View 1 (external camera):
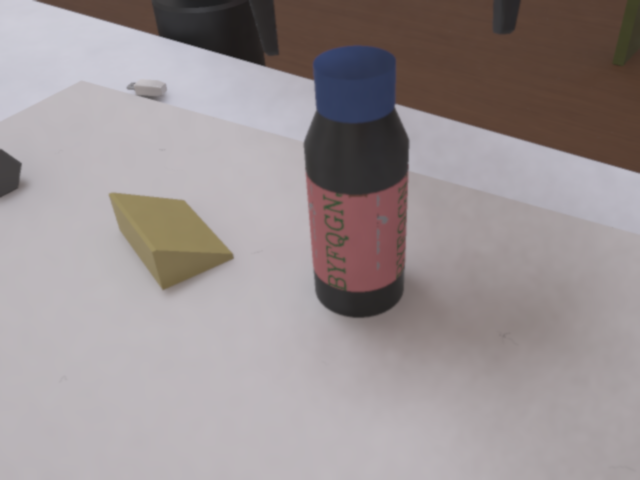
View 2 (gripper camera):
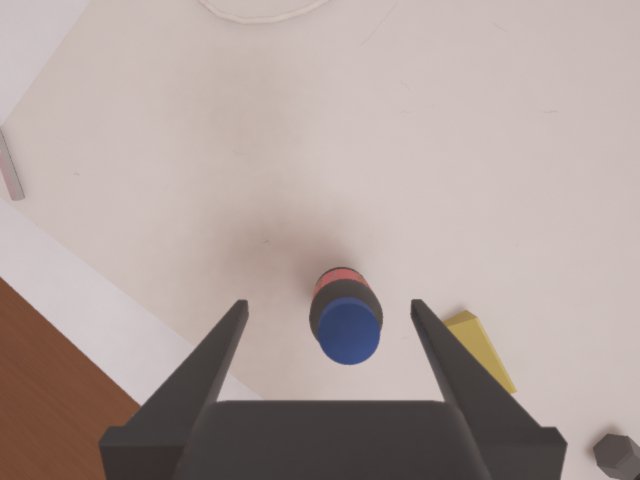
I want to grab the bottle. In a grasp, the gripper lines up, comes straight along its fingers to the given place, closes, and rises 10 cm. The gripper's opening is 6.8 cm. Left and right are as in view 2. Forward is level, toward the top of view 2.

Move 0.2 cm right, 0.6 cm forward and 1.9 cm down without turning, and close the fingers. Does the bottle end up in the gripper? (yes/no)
no

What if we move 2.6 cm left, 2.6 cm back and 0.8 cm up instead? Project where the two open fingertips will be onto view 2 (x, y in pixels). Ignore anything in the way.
[182, 375] and [350, 375]

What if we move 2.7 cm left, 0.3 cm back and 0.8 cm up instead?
[178, 318] and [347, 318]

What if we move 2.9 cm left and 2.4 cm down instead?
[197, 297] and [338, 297]

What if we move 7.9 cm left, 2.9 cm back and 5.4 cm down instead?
[125, 339] and [247, 339]
